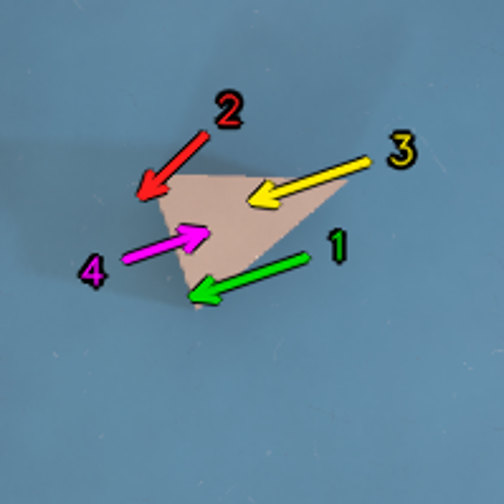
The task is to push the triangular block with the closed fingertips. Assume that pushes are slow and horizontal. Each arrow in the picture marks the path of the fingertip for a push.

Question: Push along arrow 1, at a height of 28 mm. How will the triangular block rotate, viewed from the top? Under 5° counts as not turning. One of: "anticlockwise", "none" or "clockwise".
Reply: clockwise
